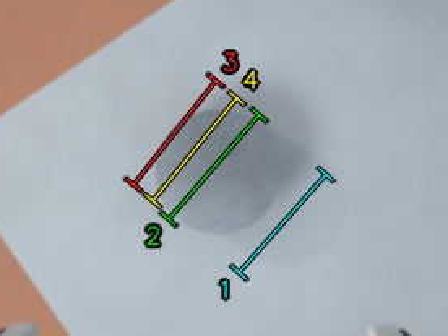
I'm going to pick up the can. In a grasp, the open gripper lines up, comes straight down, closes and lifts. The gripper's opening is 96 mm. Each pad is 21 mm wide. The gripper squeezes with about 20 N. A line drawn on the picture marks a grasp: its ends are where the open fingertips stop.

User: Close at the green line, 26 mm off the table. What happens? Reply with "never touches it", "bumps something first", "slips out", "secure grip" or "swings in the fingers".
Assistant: secure grip
